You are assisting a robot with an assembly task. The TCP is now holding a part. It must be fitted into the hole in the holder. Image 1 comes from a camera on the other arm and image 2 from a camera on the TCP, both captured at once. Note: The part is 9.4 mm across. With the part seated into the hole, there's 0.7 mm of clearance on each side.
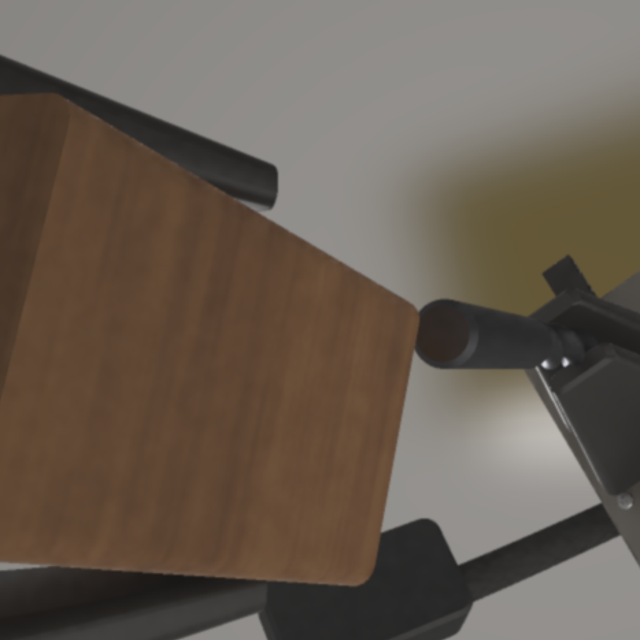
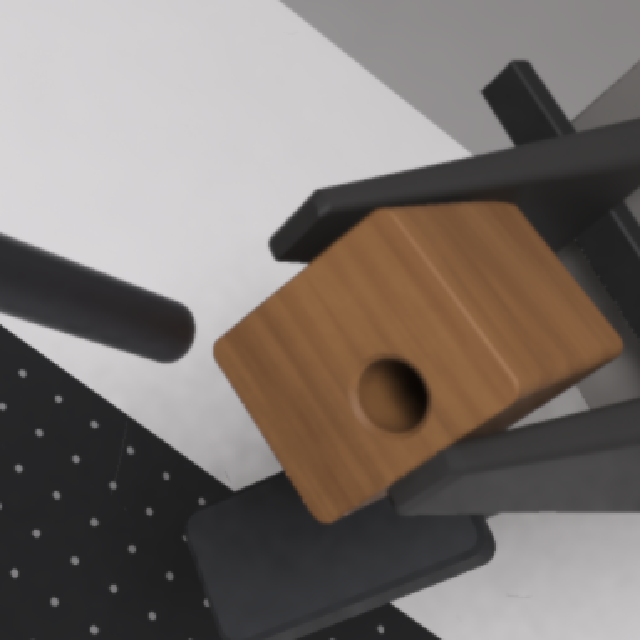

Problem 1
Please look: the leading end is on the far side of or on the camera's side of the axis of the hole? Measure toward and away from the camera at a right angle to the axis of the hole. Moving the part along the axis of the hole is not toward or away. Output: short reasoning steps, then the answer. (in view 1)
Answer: View 1: leading end at [442, 333], hole at [230, 476]
View 2: leading end at [171, 333], hole at [389, 396]
Let g be the gap along the axis, d the offset away from view 1's camera, and s the offset downward in view 1
s ≈ -25.8 mm
In view 1 it looks 21.7 mm out along the axis: 0.64 g - 0.75 d - 0.12 s = 21.7
In view 2 it looks -18.8 mm across the axis (down is positive): -0.44 d + 0.9 s = -18.8
Solving: g = 17.3 mm, d = -10.0 mm
Answer: camera's side
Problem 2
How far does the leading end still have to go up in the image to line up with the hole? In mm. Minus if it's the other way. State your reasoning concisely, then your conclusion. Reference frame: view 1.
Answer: Leading end at [442, 333], hole at [230, 476]
Gap along the axis ≈ 17.0 mm
Pushed straight in, it lands at [374, 295]
Its miss has a component of 219.9 px up in the image
Scale that way ≈ 8.52 px/mm
Offset = 219.9 / 8.52 = 25.8 mm
Answer: -25.8
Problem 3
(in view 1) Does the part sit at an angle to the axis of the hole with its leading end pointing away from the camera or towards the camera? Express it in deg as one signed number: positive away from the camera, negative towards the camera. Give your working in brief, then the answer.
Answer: Leading end at [442, 333]
50 mm back along its center line: [528, 343]
If it were straight, that would be at [573, 408]
The difference has a component of 60.3 px away from the camera
At about 5.07 px/mm, that's 60.3 / 5.07 = 11.9 mm
Its back end leans asin(11.9 / 50) = 14° that way, so its leading end points towards the camera
Answer: -14
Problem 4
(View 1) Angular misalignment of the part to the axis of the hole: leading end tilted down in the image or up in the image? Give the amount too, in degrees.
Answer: down, 10°
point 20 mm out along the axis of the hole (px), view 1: [326, 496]
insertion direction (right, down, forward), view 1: [-0.37, -0.21, -0.91]
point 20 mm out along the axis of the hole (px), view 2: [324, 419]
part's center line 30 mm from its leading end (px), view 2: [50, 290]
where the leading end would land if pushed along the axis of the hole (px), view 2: [232, 321]
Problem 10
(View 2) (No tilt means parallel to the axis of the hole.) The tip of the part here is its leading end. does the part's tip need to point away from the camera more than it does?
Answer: no
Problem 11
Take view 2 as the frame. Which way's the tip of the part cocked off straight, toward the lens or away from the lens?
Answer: Away
